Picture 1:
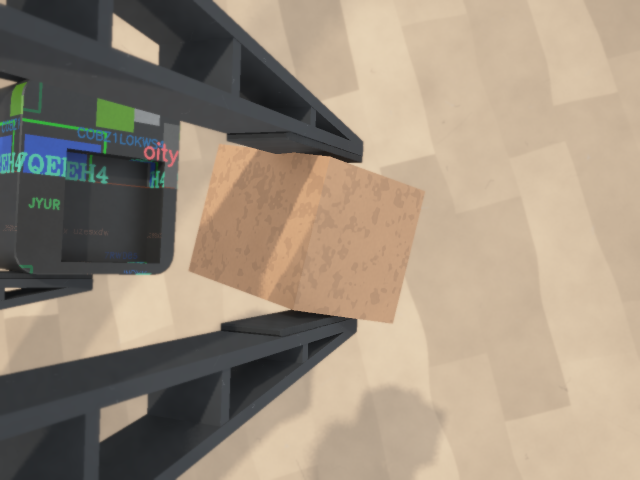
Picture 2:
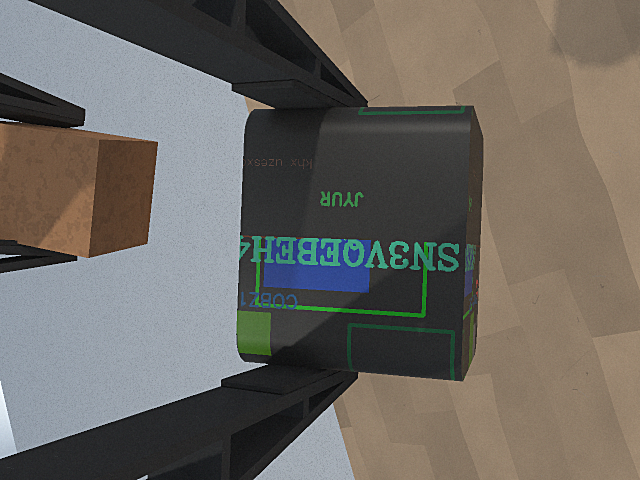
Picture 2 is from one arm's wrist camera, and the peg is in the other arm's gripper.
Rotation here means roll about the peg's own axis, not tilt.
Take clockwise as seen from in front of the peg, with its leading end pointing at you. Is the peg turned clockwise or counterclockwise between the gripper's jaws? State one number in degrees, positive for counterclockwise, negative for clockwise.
9
